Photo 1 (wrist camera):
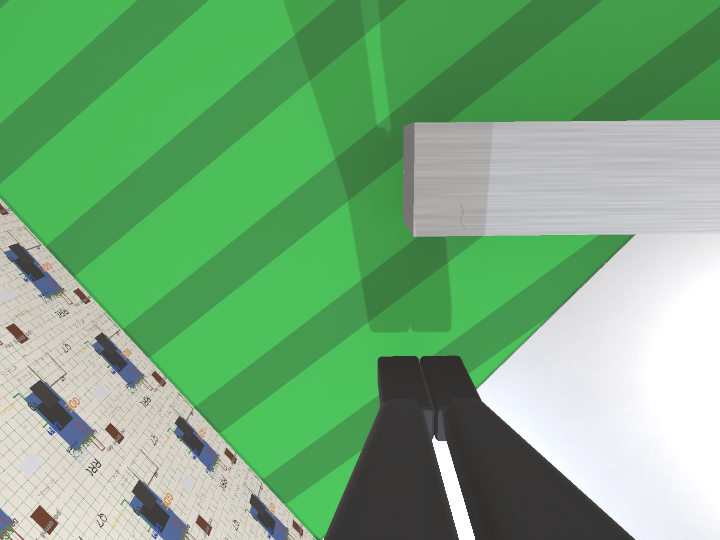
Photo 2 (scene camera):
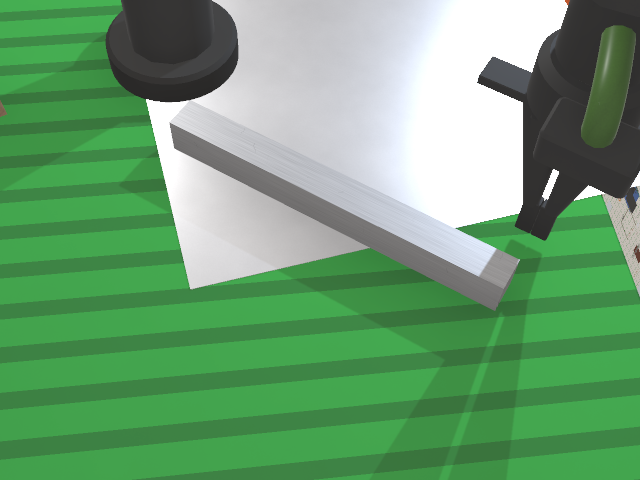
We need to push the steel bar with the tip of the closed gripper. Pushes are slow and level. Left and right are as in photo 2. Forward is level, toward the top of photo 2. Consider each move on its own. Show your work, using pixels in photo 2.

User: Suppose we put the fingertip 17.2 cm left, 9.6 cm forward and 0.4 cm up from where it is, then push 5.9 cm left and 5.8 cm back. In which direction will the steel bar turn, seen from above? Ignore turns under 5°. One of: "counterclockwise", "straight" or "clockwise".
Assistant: Center of mass: (334, 200)
Path: (253, 102) to (153, 171)
Looking along the push, its line passes 9.4 cm right of the center of mass.
Pushing on the right turns it counterclockwise.
Answer: counterclockwise

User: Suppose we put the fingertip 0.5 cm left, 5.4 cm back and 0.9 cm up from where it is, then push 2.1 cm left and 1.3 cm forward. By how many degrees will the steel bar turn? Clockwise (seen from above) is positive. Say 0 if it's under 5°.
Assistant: Center of mass: (334, 200)
Path: (540, 300) to (499, 279)
The line of the push goes through the center of mass.
That leaves almost no lever to turn it.
Answer: 0
